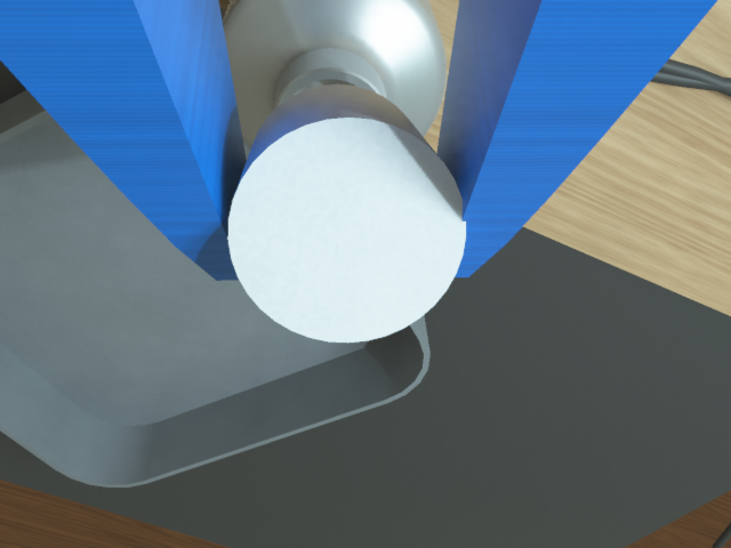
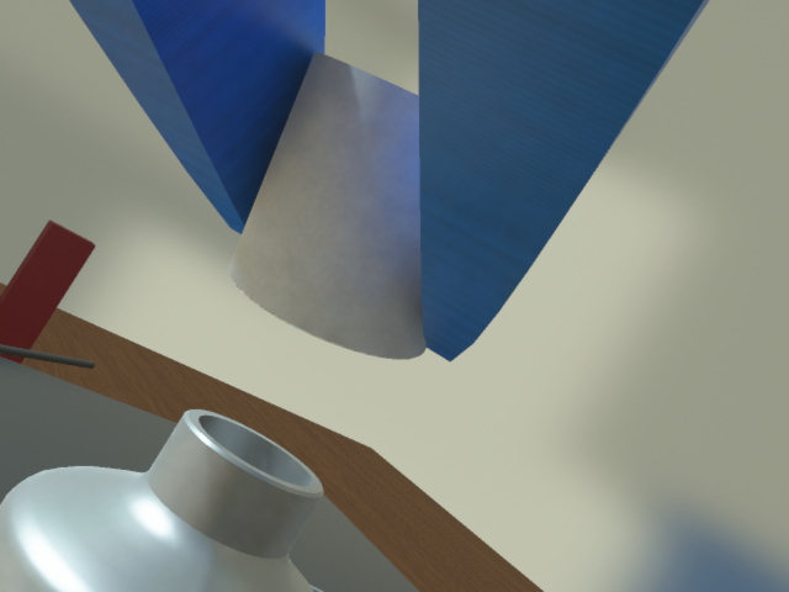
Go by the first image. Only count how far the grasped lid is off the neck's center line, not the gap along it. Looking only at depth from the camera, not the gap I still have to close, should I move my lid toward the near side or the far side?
Toward the far side.
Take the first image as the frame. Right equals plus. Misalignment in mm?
1 mm
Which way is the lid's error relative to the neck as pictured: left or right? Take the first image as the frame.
Right
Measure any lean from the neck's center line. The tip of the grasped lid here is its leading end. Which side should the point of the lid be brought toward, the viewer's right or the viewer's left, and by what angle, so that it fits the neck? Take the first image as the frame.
The viewer's right, 2°
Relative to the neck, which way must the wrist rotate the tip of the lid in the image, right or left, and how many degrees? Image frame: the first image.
Right, 2 degrees
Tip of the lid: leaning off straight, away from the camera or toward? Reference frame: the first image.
Away
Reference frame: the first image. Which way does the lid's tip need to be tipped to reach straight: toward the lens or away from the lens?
Toward the lens, by 17°.
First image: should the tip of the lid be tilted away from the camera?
no
